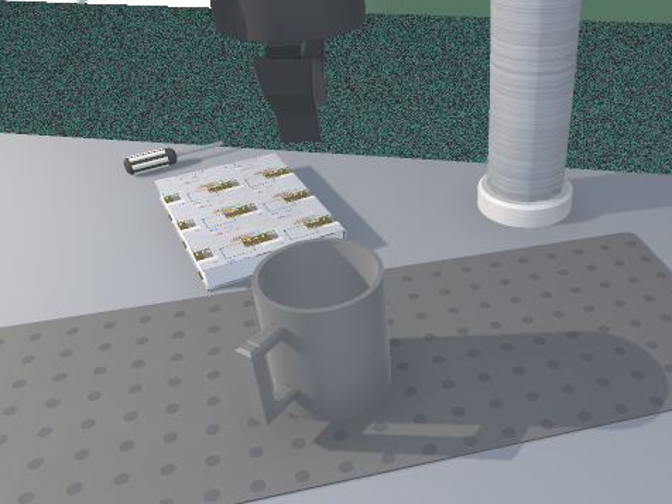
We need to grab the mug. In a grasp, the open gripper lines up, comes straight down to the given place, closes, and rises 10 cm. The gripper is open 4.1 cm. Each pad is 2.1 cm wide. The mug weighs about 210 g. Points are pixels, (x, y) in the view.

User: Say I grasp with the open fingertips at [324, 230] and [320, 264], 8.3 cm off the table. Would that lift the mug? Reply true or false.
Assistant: true
